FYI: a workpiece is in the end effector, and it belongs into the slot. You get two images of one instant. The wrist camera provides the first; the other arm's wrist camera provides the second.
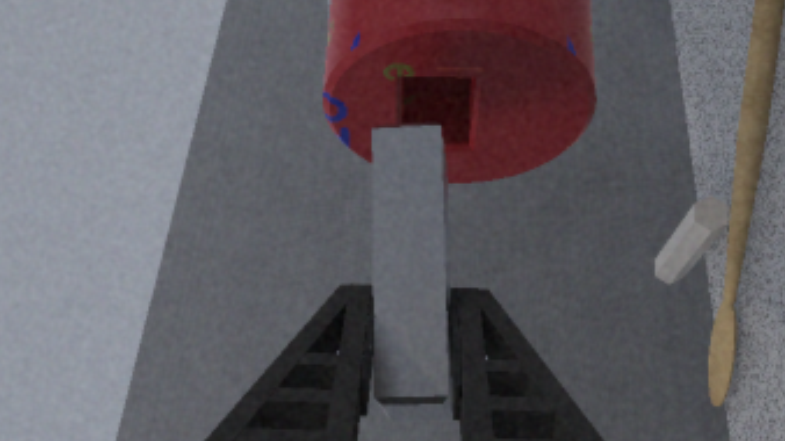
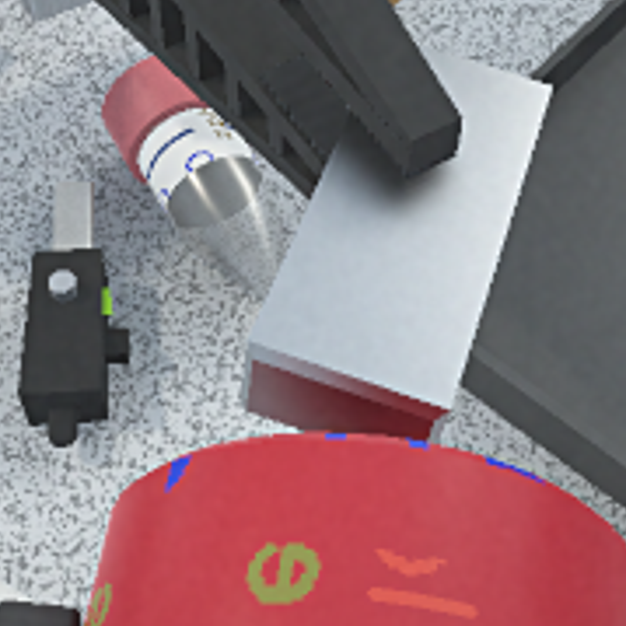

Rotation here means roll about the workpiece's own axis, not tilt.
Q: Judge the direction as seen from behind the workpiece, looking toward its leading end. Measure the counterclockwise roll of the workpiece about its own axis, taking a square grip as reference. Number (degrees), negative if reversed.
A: 5
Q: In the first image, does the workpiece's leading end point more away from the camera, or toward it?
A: Away
